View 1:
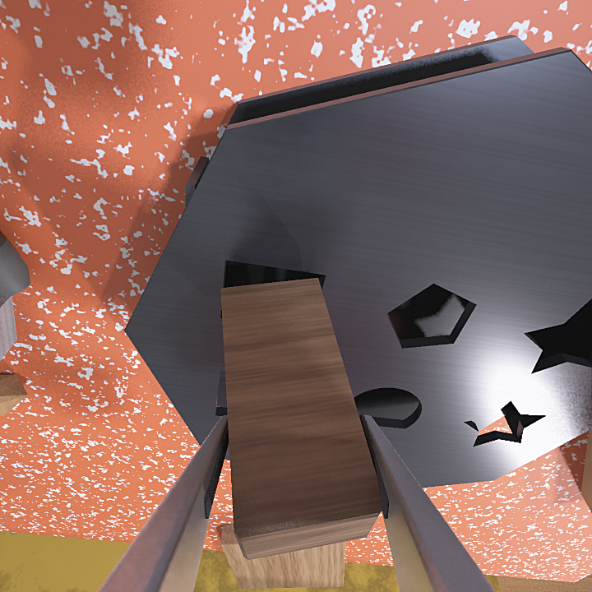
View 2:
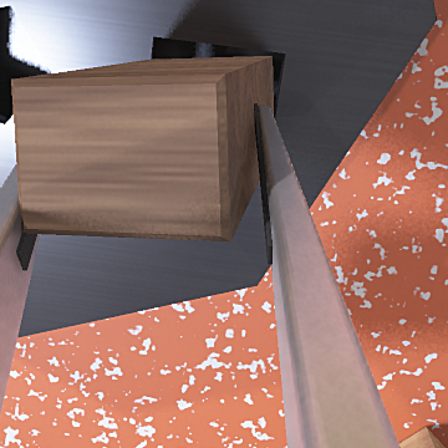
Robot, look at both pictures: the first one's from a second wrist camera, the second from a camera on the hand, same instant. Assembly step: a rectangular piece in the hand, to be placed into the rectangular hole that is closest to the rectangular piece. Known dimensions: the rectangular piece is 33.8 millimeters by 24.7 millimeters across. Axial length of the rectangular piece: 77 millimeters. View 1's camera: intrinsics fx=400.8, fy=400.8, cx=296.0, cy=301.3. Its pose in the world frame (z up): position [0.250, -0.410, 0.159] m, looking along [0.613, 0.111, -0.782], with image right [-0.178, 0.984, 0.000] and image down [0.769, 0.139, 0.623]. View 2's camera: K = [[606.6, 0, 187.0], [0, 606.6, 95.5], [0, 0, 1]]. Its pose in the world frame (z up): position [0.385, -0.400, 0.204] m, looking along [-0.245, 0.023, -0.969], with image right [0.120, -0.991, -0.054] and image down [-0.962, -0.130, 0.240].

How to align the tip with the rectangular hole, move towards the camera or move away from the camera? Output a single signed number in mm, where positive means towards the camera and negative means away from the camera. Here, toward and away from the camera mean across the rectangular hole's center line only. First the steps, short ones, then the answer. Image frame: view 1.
View 1: tip at (270,304), rectangular hole at (271,297)
View 2: tip at (211,102), rectangular hole at (212,93)
Let g be the gap along the axis, d the offset away from view 1's camera, and s the offset to the right in view 1
s ≈ 0.2 mm
In view 1 it looks 2.6 mm out along the axis: 0.62 g + 0.79 d = 2.6
In view 2 it looks 2.6 mm out along the axis: 0.24 g - 0.97 d = 2.6
Solving: g = 5.8 mm, d = -1.2 mm
Answer: -1.2
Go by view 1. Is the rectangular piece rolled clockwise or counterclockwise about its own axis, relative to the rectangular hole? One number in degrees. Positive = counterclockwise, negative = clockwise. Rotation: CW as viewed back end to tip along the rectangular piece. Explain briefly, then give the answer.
Across its tip, its midline runs from (228,309) to (312,299)
Matched to the rectangular hole, that would run from (227,304) to (311,304)
So it's rolled about 10° counterclockwise
Answer: +10
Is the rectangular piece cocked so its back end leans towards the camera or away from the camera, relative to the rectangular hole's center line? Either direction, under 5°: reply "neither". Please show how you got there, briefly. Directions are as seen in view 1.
If it were straight, the rectangular piece would be seen about 39° from end-on
It's seen about 47° from end-on
Its back end leans 47 - 39 = 8° away from the camera, so its tip points towards the camera
Answer: Away
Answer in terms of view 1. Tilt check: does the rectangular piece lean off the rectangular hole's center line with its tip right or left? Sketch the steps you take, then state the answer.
Tip at (270,304)
50 mm back along its center line: (292,431)
If it were straight, that would be at (261,420)
The difference has a component of 32.2 px right
At about 3.59 px/mm, that's 32.2 / 3.59 = 9.0 mm
Its back end leans asin(9.0 / 50) = 10° that way, so its tip points left
Answer: Left
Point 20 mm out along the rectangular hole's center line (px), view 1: (268,333)
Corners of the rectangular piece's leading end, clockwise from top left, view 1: (224,287), (313,278), (311,319), (231,328)
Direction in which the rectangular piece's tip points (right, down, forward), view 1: [-0.17, -0.72, 0.67]
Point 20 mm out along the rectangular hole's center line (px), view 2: (211,112)
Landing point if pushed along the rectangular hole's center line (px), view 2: (212,97)
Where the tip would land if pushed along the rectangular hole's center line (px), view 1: (271,294)
